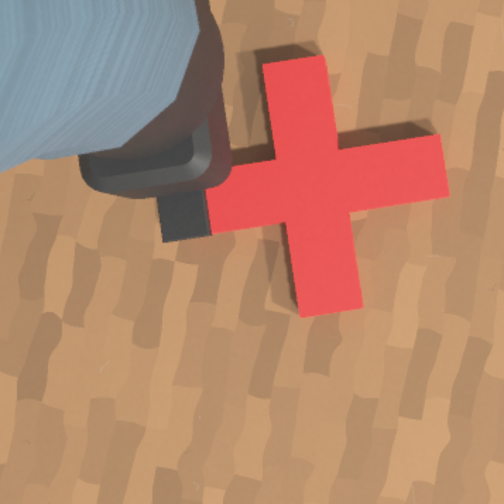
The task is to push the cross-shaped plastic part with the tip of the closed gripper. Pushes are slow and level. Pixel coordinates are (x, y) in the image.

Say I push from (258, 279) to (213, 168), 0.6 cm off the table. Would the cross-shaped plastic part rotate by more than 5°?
Yes.
